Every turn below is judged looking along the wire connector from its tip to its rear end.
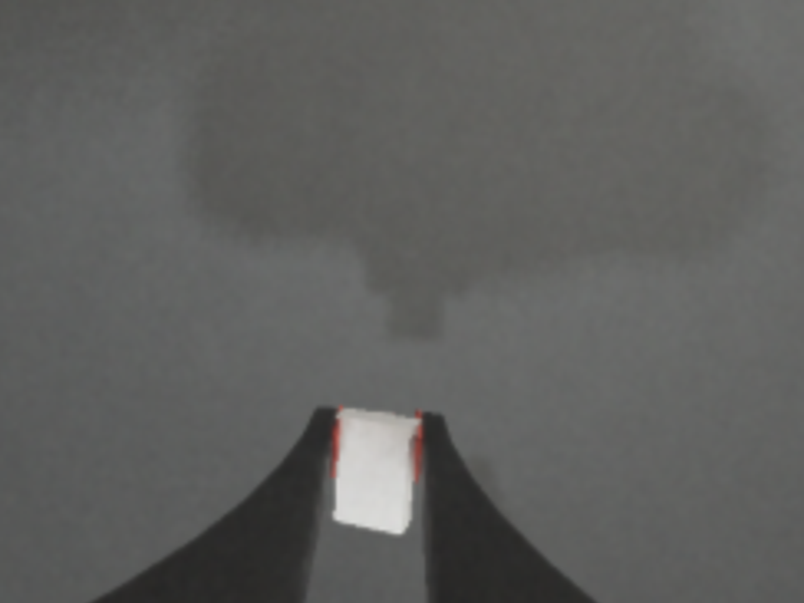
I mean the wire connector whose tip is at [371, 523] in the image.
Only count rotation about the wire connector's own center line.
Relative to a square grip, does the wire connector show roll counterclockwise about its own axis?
yes
